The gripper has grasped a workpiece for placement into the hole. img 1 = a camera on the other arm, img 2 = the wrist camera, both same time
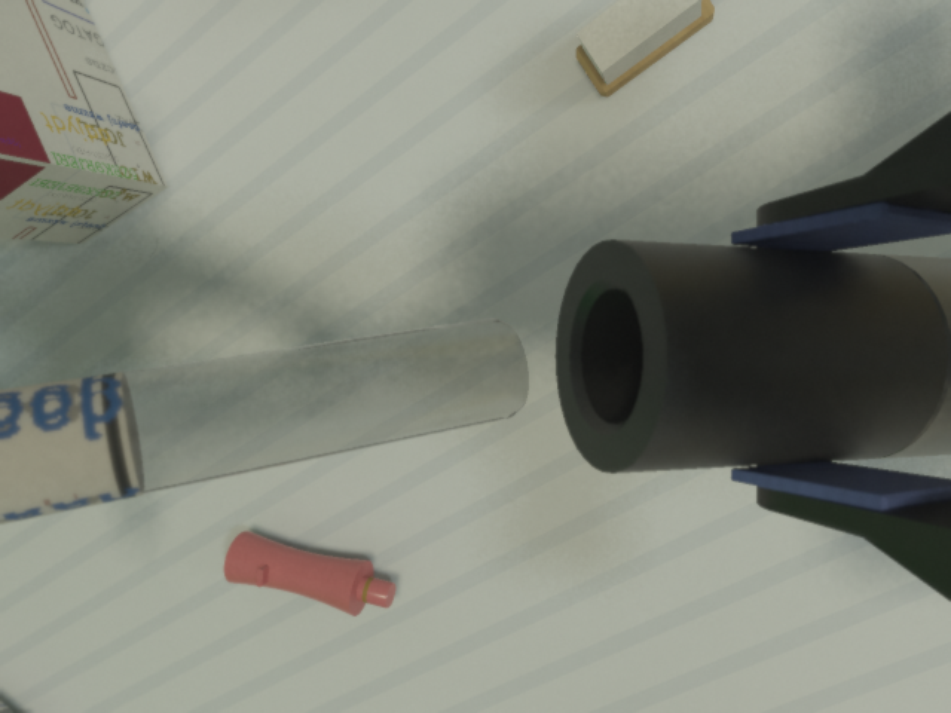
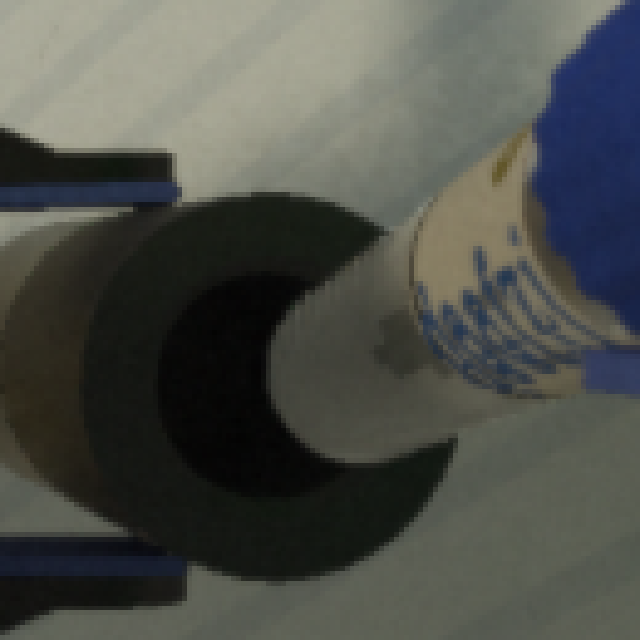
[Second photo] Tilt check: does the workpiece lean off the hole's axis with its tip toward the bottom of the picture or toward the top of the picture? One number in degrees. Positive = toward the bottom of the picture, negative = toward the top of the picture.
+8
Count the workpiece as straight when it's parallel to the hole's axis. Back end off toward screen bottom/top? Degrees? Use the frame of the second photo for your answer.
Toward screen top, 8°
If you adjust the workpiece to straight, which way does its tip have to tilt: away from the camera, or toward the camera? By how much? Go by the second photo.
Toward the camera, 6 degrees
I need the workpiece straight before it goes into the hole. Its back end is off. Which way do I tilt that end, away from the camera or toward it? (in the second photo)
Away from the camera.
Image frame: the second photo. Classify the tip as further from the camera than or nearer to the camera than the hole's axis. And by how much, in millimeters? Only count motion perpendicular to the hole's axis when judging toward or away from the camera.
further, 2 mm
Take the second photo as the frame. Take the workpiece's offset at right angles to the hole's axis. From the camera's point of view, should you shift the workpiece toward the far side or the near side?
The near side
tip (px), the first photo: (507, 366)
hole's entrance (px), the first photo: (602, 356)
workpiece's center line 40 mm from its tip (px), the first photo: (41, 449)
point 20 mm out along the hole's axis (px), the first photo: (404, 356)
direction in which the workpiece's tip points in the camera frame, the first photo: [0.92, -0.15, 0.37]
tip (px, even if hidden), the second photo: (354, 374)
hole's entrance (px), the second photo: (272, 386)
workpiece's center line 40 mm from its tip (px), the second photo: (576, 253)
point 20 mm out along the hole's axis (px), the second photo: (377, 403)
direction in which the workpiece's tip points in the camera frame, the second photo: [0.03, 0.21, 0.98]
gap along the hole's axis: 9 mm
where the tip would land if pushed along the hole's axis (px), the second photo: (307, 368)
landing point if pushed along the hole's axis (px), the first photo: (592, 366)
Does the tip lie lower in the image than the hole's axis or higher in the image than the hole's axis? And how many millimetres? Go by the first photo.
lower, 1 mm
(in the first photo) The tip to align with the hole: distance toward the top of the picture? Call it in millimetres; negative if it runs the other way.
+1
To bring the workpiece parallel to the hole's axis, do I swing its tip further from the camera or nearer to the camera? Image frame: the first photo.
nearer
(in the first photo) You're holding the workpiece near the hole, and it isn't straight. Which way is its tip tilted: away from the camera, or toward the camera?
away
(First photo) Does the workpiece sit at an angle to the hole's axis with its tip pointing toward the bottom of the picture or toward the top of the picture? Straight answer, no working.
up
